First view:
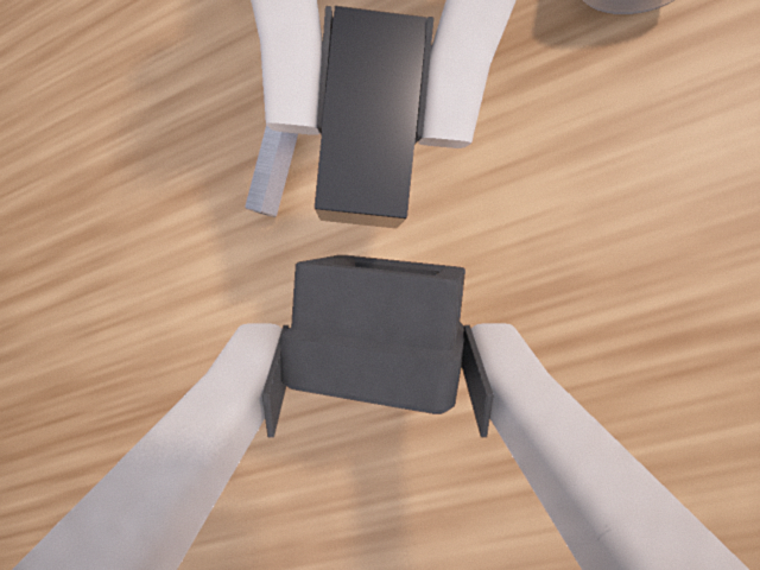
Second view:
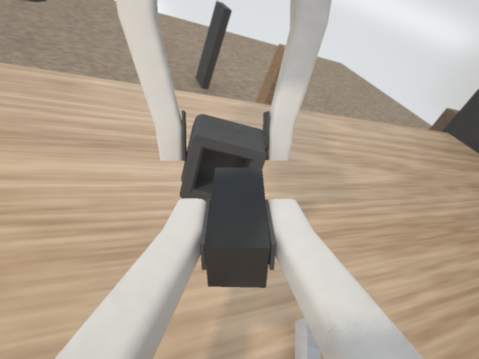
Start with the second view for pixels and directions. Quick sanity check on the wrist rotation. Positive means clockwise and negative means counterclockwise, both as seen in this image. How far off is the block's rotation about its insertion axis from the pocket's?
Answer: -15°
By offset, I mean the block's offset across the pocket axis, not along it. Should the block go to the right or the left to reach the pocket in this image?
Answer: The left
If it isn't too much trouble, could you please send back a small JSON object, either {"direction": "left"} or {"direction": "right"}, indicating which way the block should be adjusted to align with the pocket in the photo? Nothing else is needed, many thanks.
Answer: {"direction": "left"}
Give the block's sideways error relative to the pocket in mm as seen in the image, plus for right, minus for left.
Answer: +6.8 mm
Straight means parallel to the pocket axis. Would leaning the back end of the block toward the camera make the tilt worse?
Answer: No
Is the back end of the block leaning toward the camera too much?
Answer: No
